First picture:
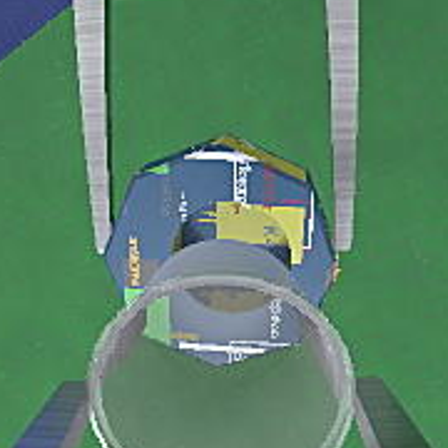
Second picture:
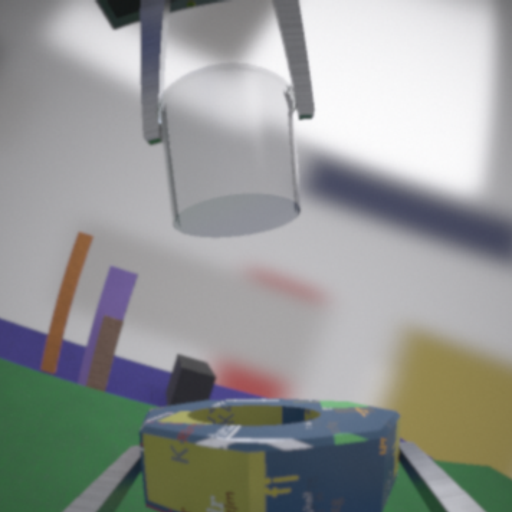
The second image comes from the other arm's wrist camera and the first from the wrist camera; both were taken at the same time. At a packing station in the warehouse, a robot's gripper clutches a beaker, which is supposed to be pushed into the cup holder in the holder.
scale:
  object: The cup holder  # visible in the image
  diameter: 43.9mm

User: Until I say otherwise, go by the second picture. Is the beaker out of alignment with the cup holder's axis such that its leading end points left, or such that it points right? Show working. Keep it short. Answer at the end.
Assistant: Leading end at (236, 219)
30 mm back along its center line: (229, 142)
If it were straight, that would be at (239, 145)
The difference has a component of 10.4 px left
At about 2.85 px/mm, that's 10.4 / 2.85 = 3.6 mm
Its rear end leans asin(3.6 / 30) = 7° that way, so its leading end points right
So: Right
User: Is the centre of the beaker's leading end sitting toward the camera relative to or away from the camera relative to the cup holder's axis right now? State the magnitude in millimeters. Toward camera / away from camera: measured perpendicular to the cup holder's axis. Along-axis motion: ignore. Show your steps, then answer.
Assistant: The second picture: leading end at (236, 219), cup holder at (254, 413)
The first picture: leading end at (223, 316), cup holder at (231, 259)
Let g be the gap along the axis, d the offset away from the second picture's camera, and s the offset to the right in the second picture
s ≈ -5.9 mm
In the second picture it looks 61.0 mm out along the axis: 0.99 g + 0.15 d = 61.0
In the first picture it looks 14.8 mm out along the axis: 0.38 g + 0.85 d + 0.37 s = 14.8
Solving: g = 62.8 mm, d = -8.1 mm
So: Toward, 8.1 mm
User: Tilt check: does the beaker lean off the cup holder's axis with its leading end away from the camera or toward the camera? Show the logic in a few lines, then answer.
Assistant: If it were straight, the beaker would be seen about 114° from end-on
It's seen about 109° from end-on
Its rear end leans 114 - 109 = 5° toward the camera, so its leading end points away from the camera
So: Away
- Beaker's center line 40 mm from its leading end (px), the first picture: (220, 390)
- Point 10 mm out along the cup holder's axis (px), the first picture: (228, 269)
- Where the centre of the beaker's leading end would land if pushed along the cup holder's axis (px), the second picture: (235, 417)
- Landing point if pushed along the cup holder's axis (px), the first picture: (244, 236)
